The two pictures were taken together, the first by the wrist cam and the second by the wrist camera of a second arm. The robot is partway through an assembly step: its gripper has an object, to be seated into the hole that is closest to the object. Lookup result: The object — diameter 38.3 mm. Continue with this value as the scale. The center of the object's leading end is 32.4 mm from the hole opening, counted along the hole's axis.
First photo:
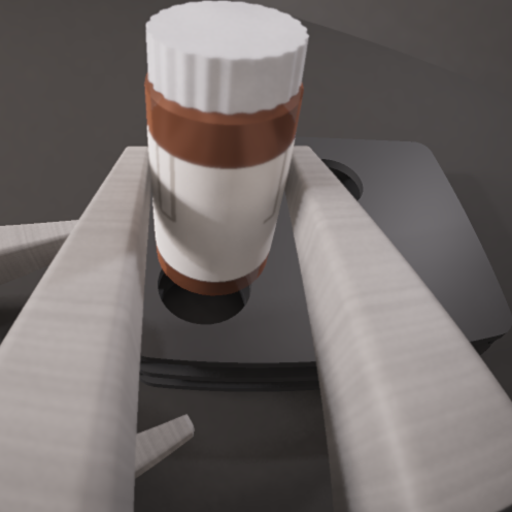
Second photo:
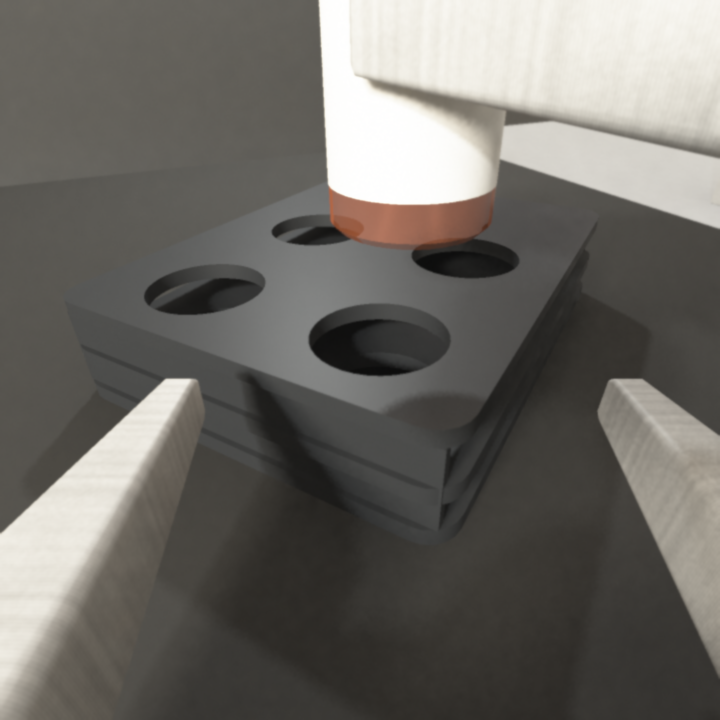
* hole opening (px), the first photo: (204, 283)
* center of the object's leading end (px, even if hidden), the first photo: (212, 251)
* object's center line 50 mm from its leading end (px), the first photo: (221, 136)
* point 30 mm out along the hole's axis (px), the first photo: (207, 239)
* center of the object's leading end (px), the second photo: (409, 223)
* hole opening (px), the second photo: (379, 335)
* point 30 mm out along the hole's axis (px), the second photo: (379, 231)
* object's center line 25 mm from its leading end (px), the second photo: (414, 109)
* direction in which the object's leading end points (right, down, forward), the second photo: [0.02, 0.84, 0.55]
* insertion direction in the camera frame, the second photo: [0.02, 0.84, 0.55]
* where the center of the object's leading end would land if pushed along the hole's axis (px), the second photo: (405, 339)
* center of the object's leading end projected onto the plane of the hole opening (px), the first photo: (208, 298)
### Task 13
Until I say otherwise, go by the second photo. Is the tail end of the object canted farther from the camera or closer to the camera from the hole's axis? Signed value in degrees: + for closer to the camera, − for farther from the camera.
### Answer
0.0
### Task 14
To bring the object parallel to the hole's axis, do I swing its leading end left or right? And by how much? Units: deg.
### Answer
0.0 deg
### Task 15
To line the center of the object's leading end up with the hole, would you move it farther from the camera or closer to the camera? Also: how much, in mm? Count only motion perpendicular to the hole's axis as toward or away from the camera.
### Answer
farther, 1.6 mm
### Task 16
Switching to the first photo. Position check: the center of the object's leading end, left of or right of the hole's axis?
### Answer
right
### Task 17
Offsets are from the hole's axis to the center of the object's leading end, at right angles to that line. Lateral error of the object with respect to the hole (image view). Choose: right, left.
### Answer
Right
